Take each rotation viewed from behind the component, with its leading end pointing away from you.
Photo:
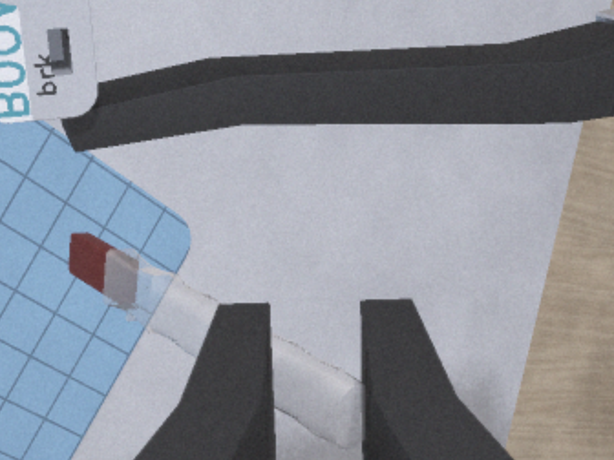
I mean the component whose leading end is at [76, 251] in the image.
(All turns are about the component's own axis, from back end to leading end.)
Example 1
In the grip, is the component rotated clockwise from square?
Yes
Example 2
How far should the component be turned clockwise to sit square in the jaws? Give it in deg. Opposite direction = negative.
-11
